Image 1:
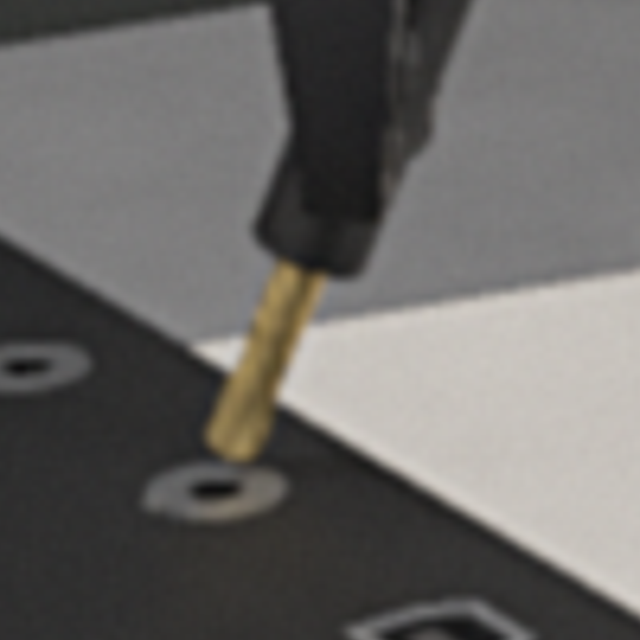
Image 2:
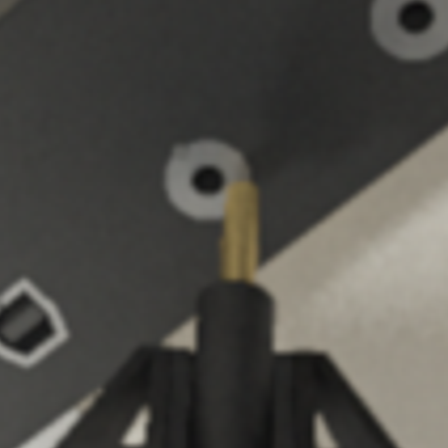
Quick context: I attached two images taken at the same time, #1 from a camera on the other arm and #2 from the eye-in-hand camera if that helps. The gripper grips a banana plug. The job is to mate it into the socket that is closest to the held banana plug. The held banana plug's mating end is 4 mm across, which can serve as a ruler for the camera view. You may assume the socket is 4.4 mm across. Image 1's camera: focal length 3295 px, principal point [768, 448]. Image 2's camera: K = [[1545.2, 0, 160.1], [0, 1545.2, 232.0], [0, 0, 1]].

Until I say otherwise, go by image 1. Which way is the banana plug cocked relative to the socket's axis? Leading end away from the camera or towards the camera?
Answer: Away
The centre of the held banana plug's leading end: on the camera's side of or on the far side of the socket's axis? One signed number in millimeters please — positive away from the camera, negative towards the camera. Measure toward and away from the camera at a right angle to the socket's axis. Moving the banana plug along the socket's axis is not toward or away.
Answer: 4.0
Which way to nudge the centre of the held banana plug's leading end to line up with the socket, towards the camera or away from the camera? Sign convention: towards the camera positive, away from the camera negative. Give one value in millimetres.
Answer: 4.0
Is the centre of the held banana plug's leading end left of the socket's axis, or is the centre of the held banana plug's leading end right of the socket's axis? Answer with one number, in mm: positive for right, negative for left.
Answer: 1.3
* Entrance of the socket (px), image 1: [216, 490]
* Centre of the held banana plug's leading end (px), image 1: [230, 449]
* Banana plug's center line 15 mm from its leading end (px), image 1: [295, 283]
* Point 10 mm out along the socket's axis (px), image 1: [207, 367]
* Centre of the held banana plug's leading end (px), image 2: [242, 188]
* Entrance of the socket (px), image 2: [208, 180]
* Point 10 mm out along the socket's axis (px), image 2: [205, 214]
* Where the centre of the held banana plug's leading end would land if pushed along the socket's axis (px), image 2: [242, 183]
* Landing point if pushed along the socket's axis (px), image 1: [232, 468]
